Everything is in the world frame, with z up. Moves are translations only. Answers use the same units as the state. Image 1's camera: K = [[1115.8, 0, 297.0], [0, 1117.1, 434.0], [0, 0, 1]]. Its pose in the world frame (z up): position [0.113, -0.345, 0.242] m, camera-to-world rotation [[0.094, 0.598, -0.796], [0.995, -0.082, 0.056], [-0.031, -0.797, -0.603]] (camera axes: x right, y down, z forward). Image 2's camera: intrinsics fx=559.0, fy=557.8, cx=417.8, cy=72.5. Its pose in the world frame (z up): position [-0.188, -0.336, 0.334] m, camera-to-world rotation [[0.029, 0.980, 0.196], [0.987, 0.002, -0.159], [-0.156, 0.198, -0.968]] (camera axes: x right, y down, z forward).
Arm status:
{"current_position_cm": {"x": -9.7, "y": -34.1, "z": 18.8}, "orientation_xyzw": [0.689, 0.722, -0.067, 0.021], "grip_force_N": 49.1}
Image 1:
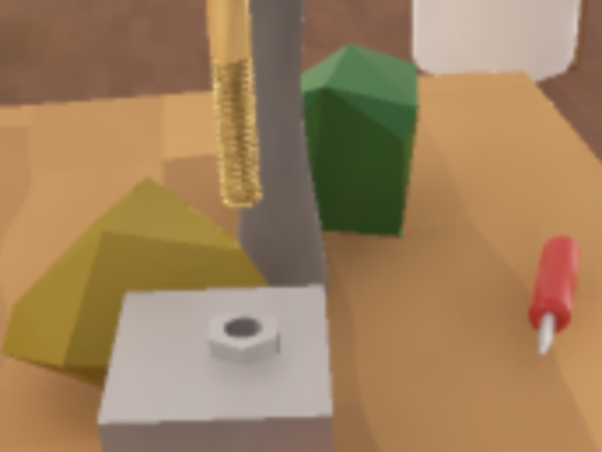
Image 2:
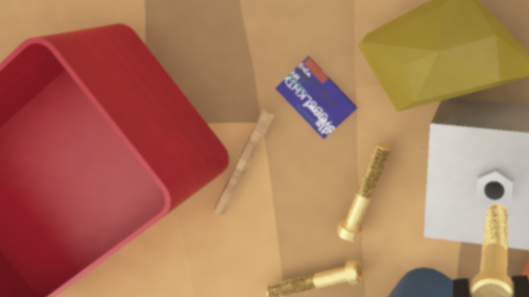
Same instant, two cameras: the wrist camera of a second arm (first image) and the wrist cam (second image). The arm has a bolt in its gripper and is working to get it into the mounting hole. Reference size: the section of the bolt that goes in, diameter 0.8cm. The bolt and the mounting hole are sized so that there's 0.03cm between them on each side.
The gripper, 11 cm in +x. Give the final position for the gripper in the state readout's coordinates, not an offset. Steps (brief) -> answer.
Now at {"x": -9.7, "y": -34.1, "z": 18.8}
Move by {"x": 11.0, "y": 0.0, "z": 0.0}
x: -9.7 + 11.0 = 1.3
y: -34.1 + 0.0 = -34.1
z: 18.8 + 0.0 = 18.8
Answer: {"x": 1.3, "y": -34.1, "z": 18.8}
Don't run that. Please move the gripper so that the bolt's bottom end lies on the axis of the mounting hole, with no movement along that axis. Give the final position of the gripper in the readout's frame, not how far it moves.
{"x": -9.4, "y": -34.3, "z": 18.8}
